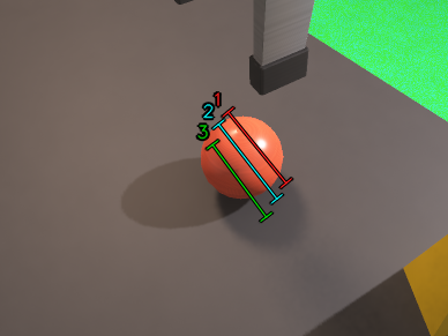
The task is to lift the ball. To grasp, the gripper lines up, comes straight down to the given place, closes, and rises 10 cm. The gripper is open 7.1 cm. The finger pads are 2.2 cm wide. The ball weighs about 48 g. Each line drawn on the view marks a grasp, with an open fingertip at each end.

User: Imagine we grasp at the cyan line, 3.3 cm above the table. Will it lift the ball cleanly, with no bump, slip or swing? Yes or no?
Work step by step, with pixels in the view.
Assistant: Open fingertips: [218, 124] and [276, 198]
Way in: clear.
The fingers overlap it by 2.1 cm from their tips.
Width at the pads: 5.1 cm
Once gripped, the pads press on it about 10° from head-on.
Weight: about 48 g
Center of mass: [241, 157], 0.1 cm horizontally from the middle of where it's gripped
The pads can hold that.
Answer: Yes
